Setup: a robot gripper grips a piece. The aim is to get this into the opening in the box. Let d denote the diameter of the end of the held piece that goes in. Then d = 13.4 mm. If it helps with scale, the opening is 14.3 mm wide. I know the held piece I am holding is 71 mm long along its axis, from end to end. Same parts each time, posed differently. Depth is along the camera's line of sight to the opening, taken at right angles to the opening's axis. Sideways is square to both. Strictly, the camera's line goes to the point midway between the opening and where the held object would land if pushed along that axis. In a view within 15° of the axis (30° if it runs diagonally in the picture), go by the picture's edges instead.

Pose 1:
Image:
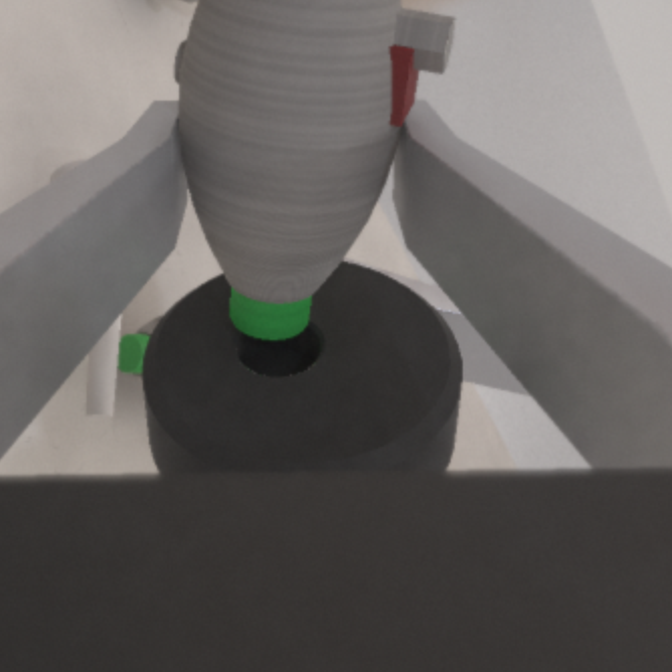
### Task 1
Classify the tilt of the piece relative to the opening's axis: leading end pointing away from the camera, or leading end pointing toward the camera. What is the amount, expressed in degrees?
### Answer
Toward, 8.9 degrees
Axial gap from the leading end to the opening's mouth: 2 mm

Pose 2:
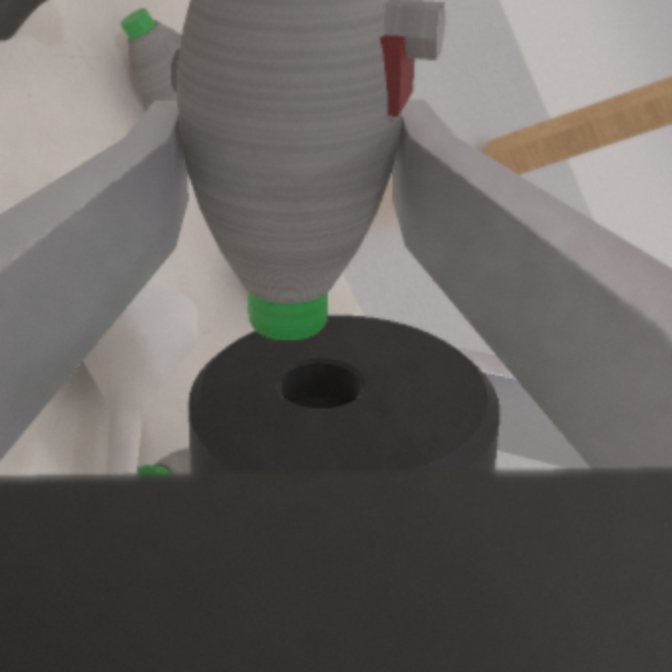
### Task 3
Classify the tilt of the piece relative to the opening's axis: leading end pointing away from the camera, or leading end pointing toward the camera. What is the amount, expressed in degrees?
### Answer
Away, 2.1 degrees
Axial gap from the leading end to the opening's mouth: 12 mm

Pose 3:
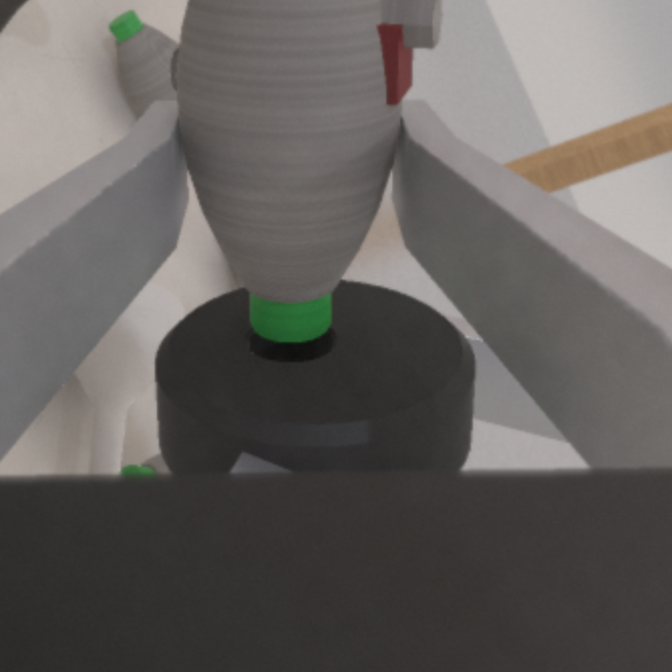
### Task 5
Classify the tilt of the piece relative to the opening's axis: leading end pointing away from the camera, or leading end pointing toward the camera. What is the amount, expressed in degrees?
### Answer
0.0 degrees
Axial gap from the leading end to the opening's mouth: 3 mm

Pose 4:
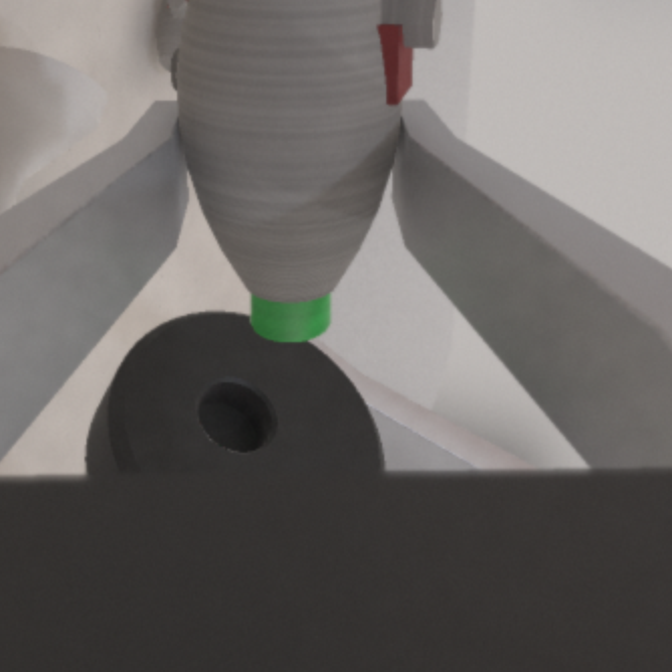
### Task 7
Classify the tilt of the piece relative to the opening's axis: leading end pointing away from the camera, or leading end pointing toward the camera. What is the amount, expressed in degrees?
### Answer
Toward, 12.3 degrees
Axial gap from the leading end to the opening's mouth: 23 mm

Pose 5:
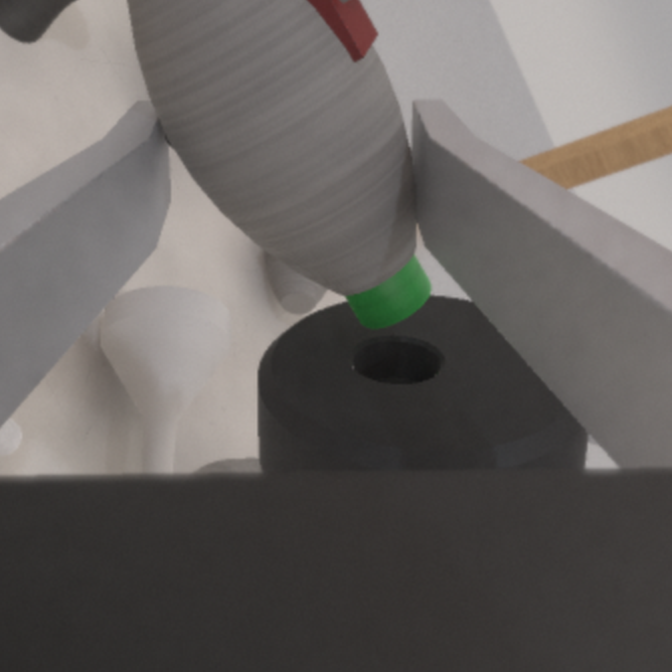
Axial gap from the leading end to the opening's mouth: 7 mm

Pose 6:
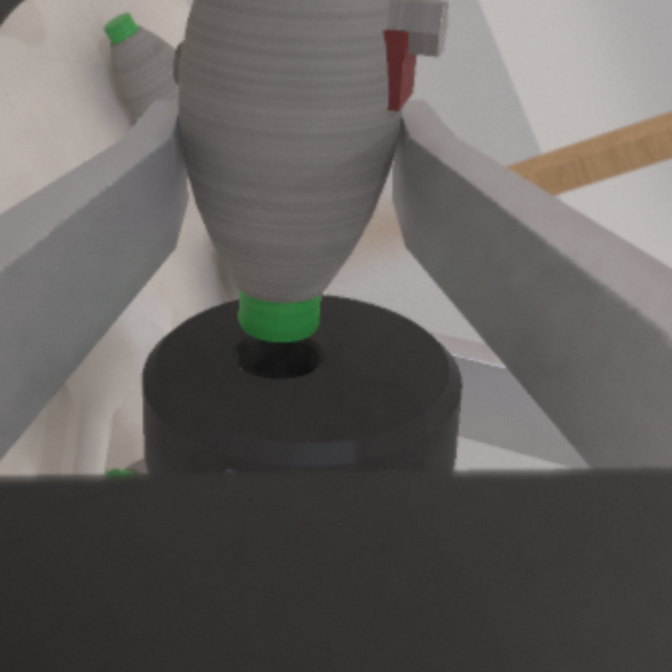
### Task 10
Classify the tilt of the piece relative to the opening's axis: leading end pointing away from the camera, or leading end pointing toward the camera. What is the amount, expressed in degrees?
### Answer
0.0 degrees
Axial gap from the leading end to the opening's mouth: 6 mm

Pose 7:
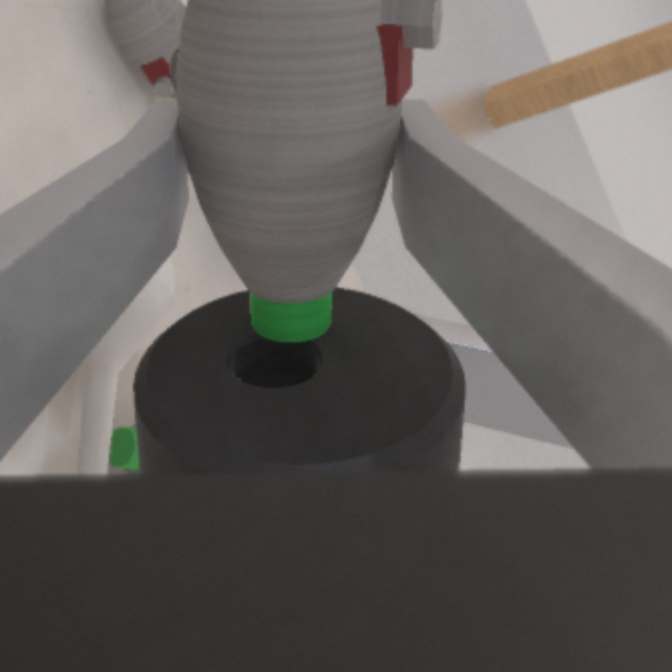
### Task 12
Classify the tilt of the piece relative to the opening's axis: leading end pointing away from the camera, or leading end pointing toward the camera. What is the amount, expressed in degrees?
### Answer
Toward, 4.7 degrees
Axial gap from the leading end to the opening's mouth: 2 mm

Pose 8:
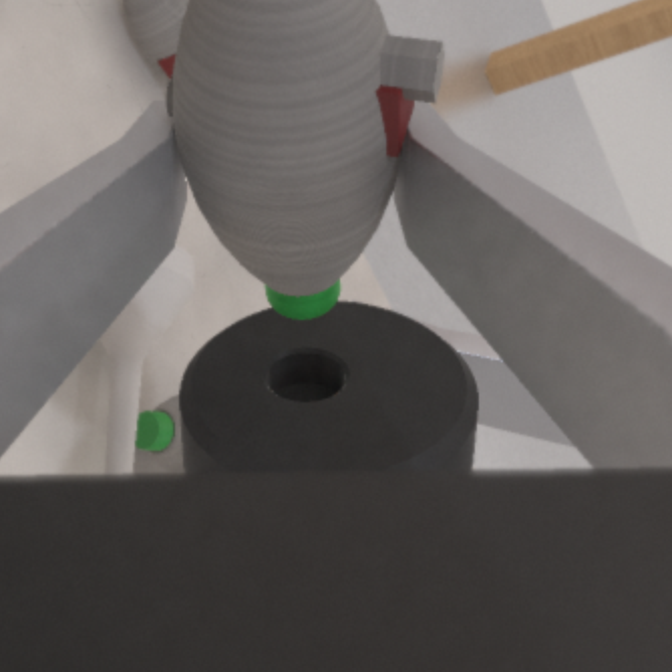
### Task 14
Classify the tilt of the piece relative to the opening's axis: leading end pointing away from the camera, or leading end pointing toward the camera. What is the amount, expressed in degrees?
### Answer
Away, 16.4 degrees
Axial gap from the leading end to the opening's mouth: 14 mm
